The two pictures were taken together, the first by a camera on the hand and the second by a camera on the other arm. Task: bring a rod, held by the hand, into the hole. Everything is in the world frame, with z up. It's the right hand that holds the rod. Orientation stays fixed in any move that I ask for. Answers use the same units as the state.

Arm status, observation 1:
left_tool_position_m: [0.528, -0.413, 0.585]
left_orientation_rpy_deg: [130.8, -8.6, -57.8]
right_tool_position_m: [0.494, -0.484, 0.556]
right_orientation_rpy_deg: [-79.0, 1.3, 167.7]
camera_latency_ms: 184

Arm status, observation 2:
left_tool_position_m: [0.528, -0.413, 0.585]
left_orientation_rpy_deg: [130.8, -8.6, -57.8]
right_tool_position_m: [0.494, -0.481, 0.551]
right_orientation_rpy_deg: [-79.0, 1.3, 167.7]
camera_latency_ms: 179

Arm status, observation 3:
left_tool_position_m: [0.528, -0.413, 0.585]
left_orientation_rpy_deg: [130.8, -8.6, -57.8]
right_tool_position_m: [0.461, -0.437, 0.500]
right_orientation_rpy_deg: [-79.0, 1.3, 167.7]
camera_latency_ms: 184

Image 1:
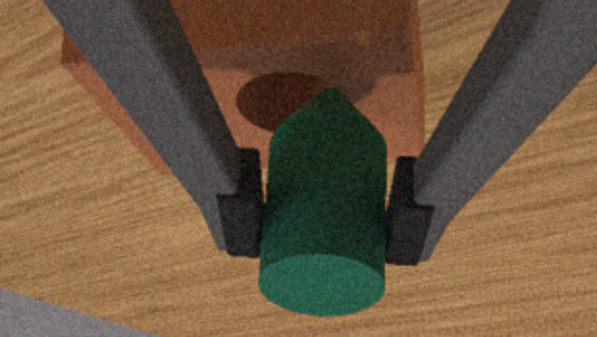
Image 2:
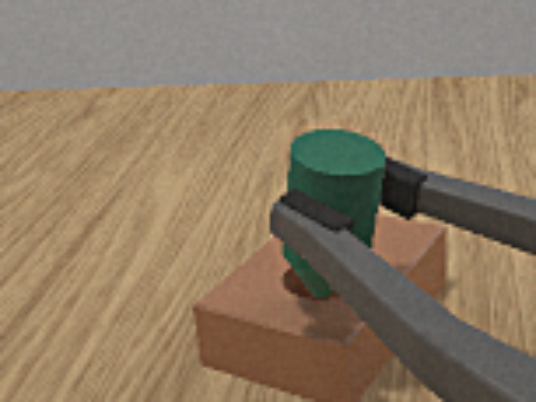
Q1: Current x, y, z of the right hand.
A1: [0.461, -0.437, 0.500]

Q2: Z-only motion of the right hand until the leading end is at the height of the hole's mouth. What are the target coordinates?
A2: [0.461, -0.437, 0.499]
